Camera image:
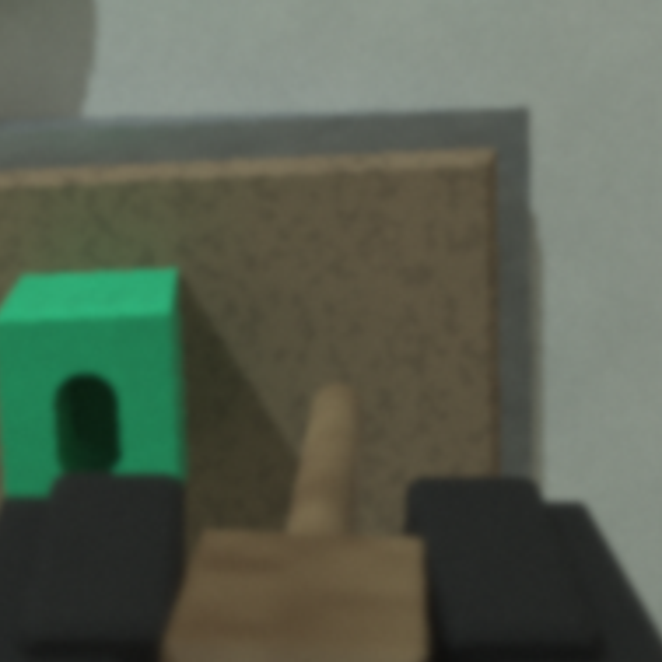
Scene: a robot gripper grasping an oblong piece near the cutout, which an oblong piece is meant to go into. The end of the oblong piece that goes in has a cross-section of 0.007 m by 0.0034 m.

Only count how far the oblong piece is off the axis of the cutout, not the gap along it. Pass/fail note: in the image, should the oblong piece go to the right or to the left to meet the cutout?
To the left

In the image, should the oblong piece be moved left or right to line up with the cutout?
Left

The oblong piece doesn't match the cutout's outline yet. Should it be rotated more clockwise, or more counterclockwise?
It should be rotated more counterclockwise.

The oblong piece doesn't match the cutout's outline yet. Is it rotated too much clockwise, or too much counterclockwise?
It's rotated too much clockwise.

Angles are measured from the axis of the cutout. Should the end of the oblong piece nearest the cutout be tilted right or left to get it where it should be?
left

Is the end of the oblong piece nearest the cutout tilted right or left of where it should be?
right

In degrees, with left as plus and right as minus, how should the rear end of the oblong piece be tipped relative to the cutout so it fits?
-5°
